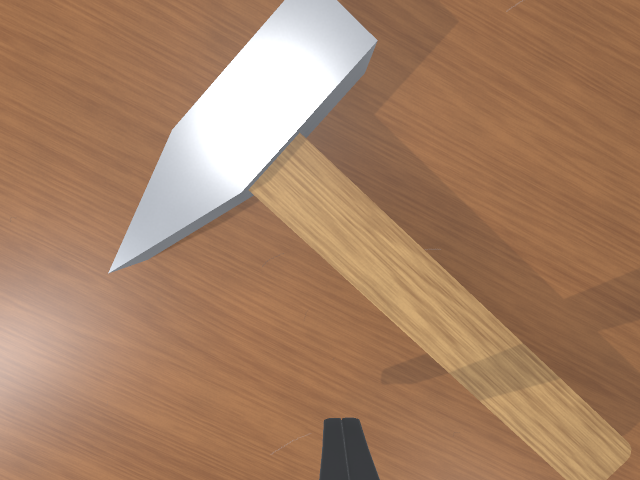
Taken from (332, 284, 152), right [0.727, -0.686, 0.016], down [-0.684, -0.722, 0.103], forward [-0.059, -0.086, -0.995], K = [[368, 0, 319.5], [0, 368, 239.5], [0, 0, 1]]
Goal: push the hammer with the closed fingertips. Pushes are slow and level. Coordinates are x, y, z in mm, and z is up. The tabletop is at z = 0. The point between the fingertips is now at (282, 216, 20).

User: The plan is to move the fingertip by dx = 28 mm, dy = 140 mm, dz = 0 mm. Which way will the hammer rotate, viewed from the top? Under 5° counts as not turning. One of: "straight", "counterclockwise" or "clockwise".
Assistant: clockwise

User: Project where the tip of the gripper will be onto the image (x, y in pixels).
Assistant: (124, 95)

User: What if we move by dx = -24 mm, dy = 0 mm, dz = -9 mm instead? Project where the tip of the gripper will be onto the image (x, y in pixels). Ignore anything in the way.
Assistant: (296, 450)
